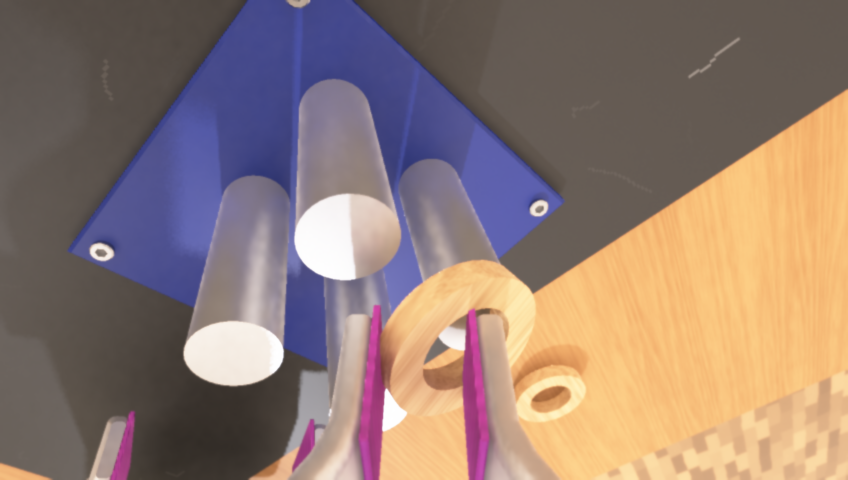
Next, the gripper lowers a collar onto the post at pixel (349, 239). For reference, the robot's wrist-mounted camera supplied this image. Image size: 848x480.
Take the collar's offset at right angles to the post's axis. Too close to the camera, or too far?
Too far.

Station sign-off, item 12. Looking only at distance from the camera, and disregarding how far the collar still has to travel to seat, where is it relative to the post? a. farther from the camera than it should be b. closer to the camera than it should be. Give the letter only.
a

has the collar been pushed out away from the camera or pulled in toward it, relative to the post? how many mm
pushed out away from the camera, 17.4 mm

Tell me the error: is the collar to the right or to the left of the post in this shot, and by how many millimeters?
To the right, 11.5 millimeters

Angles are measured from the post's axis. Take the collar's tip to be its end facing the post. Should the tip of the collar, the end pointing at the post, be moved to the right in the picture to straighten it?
Yes

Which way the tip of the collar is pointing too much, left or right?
It points too much to the left.

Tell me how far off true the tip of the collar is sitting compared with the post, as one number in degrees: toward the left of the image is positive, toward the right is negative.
20°
